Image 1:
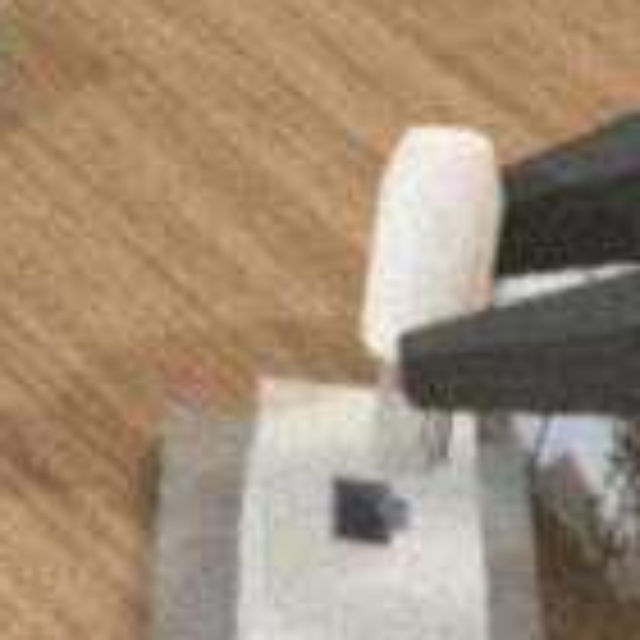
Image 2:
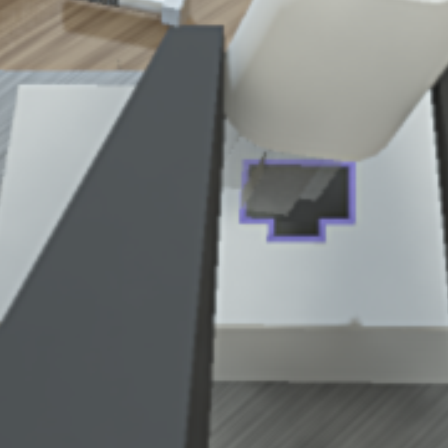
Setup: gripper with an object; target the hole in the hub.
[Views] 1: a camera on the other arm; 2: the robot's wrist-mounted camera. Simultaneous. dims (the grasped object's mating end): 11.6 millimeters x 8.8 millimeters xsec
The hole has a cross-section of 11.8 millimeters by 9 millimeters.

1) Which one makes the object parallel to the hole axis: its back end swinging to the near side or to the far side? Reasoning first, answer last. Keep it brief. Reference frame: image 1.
If it were straight, the object would be seen about 52° from end-on
It's seen about 72° from end-on
Its back end leans 72 - 52 = 20° to the far side, so its bottom points to the near side
=> Near side

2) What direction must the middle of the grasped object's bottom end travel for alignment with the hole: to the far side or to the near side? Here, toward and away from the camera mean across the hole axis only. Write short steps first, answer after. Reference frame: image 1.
Image 1: bottom at (400, 460), hole at (361, 511)
Image 2: bottom at (263, 166), hole at (298, 191)
Let g be the gap along the axis, d the offset away from image 1's camera, and s the offset to the right in image 1
s ≈ 3.3 mm
In image 1 it looks 7.3 mm out along the axis: 0.77 g + 0.64 d = 7.3
In image 2 it looks -3.3 mm across the axis (right is positive): 0.95 d - 0.31 s = -3.3
Solving: g = 11.5 mm, d = -2.4 mm
=> Far side

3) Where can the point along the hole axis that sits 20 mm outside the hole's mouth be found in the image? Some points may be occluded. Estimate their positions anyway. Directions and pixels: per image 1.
(389, 392)

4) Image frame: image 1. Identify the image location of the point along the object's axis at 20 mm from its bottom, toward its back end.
(423, 308)

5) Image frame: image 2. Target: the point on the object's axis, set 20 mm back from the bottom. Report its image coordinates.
(322, 73)

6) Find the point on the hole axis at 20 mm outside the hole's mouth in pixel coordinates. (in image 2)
(287, 104)

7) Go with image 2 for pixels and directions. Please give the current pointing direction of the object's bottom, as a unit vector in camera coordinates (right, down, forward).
[-0.31, 0.57, 0.76]

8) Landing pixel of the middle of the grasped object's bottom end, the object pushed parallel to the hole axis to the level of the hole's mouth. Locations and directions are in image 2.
(271, 214)

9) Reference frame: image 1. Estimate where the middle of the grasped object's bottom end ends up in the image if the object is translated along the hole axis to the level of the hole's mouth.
(383, 527)
